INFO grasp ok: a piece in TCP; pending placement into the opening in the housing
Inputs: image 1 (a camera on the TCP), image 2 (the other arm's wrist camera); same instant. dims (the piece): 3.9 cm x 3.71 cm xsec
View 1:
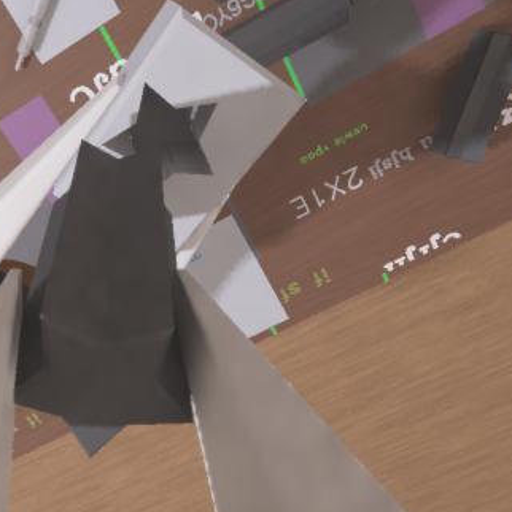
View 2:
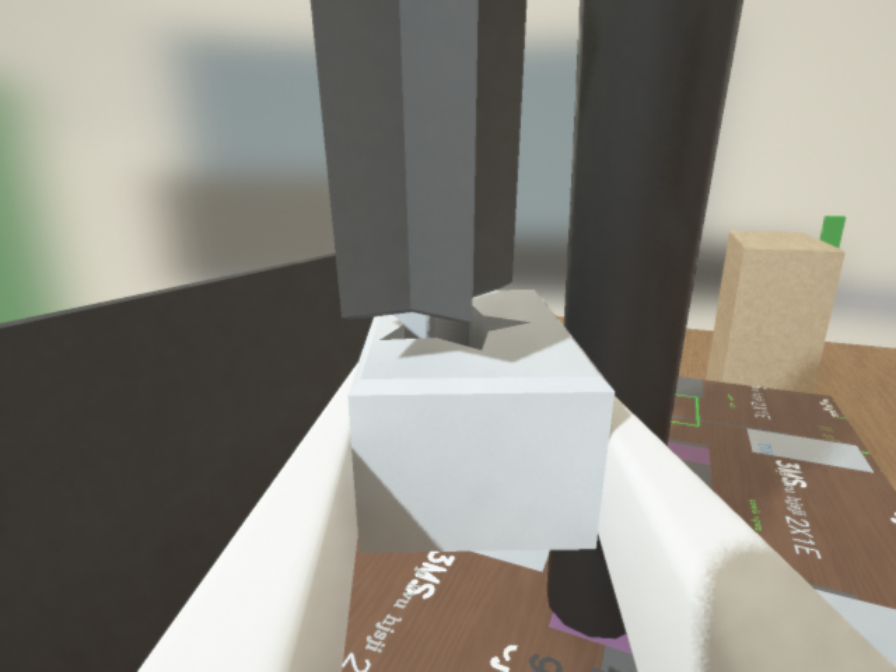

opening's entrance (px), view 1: (164, 142)
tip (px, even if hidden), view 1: (114, 189)
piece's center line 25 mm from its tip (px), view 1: (111, 226)
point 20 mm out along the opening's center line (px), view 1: (170, 160)
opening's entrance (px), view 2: (449, 323)
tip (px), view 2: (419, 294)
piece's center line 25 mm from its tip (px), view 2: (416, 171)
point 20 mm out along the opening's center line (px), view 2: (449, 244)
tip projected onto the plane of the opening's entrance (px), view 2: (420, 350)
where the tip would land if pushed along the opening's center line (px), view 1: (113, 176)
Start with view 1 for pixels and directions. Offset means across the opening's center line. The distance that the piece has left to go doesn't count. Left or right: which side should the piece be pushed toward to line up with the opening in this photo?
right
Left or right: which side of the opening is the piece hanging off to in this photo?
left
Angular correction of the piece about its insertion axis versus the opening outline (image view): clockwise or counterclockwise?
clockwise
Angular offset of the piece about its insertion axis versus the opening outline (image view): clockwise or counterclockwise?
counterclockwise
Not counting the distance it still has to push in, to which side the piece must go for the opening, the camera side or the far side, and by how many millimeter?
To the camera side, 8 mm.
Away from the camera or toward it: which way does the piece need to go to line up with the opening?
toward
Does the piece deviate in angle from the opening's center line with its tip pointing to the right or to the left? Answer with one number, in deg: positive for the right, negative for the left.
+4.1
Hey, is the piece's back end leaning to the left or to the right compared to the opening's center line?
left
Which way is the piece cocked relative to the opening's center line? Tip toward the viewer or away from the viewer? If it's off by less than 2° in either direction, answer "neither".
toward
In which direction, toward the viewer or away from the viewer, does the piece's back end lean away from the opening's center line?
away
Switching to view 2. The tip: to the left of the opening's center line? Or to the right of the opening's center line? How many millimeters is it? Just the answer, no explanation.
7 mm left
